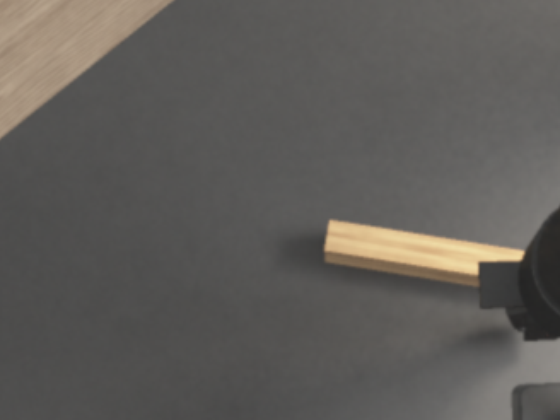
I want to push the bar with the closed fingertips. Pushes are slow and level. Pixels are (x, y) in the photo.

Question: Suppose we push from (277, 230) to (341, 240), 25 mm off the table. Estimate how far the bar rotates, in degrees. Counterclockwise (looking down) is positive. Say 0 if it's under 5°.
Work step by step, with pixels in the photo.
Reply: In the photo, it goes mostly right.
The center of mass is at (435, 258).
The push's line passes through the center of mass.
Pushing right, through the center of mass, slides it with almost no turn.
Answer: 0
